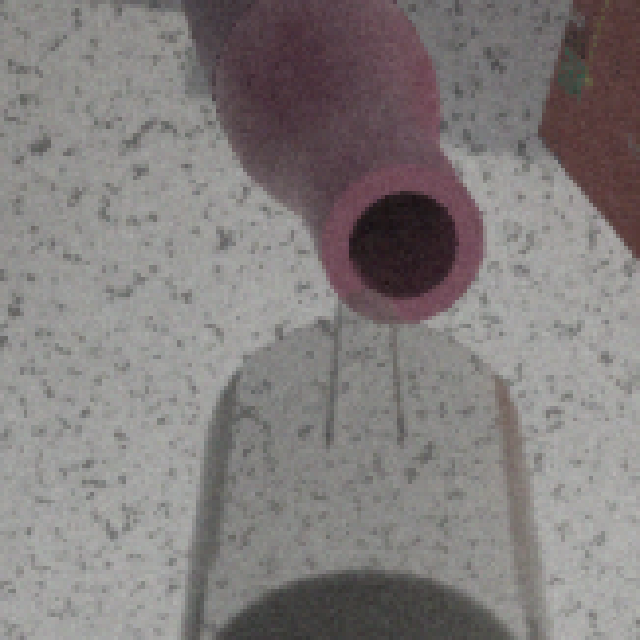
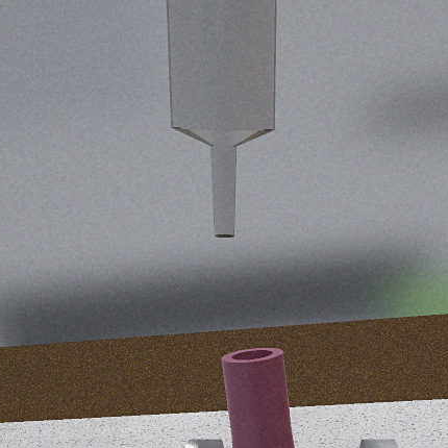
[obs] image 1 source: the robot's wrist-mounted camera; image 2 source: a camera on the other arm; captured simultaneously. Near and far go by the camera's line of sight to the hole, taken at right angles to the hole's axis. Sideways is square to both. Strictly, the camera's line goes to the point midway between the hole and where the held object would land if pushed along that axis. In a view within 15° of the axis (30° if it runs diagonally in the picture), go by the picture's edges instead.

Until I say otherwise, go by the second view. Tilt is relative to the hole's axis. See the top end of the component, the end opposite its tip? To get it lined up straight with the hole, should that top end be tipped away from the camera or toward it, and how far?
Away from the camera, 7 degrees.
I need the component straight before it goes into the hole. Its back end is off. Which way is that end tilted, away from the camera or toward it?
Toward the camera.
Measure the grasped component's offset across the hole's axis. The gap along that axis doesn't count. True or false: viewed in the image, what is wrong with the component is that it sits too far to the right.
False
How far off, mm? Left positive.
2.6 mm
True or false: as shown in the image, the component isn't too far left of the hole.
False
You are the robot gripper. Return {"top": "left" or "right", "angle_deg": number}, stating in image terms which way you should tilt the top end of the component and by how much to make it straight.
{"top": "left", "angle_deg": 7}
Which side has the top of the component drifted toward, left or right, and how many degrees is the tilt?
Right, 7°
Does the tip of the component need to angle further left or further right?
Further right
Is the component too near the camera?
Yes
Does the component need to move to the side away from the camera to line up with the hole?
Yes
